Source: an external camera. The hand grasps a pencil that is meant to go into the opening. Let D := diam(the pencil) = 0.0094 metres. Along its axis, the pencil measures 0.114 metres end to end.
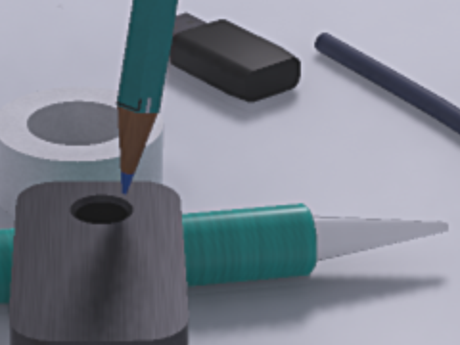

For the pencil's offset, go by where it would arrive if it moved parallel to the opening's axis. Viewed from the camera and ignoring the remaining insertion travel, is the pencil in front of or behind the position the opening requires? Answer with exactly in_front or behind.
behind
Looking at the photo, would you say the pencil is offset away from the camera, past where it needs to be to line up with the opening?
Yes
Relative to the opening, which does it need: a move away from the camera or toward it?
toward
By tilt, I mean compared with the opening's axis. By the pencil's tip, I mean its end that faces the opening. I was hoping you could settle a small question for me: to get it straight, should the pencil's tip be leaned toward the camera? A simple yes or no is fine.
No
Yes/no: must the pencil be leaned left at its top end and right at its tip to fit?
yes
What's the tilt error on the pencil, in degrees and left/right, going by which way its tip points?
9° left
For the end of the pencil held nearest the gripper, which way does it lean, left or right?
right
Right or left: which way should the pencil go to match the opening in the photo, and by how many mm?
Left, 4.2 mm
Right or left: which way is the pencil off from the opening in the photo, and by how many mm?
Right, 4.2 mm
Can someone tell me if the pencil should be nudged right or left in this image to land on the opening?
It should be nudged left.
